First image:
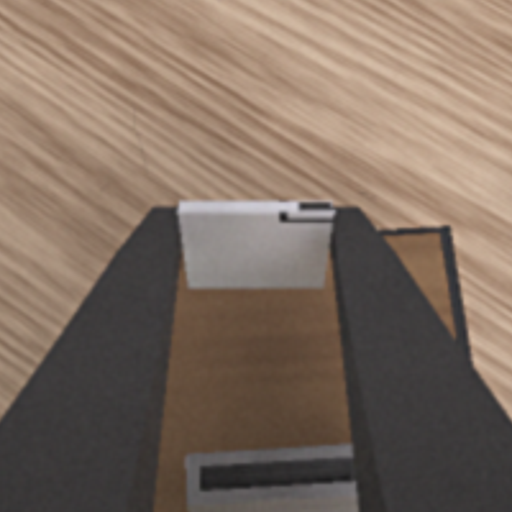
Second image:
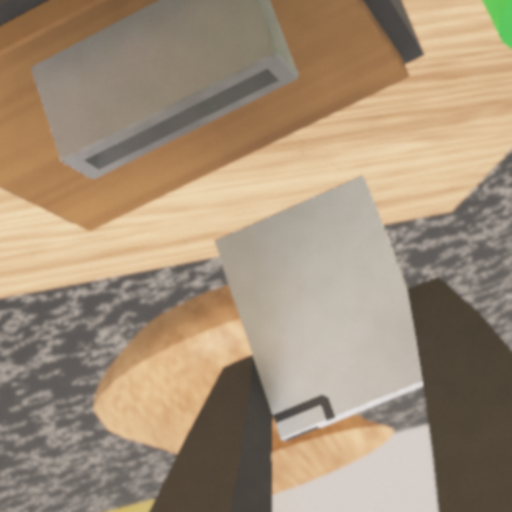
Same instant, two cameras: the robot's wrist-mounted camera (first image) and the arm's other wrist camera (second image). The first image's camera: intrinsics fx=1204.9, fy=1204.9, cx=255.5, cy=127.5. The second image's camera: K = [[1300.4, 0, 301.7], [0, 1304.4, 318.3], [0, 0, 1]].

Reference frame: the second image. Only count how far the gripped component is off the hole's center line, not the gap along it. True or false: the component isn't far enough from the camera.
False

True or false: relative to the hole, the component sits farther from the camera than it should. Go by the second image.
True

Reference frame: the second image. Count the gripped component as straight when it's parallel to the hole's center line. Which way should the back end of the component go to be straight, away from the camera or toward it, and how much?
Away from the camera, 3 degrees.

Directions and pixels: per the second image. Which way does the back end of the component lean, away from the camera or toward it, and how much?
Toward the camera, 3 degrees.

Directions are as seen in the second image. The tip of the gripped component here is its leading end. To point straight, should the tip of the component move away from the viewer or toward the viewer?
toward

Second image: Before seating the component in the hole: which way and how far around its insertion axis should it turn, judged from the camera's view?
counterclockwise 4°

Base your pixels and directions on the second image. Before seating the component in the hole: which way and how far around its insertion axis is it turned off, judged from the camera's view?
clockwise 4°

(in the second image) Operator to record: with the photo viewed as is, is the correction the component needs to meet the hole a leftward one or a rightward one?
Leftward

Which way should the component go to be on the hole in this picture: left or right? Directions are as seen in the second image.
left
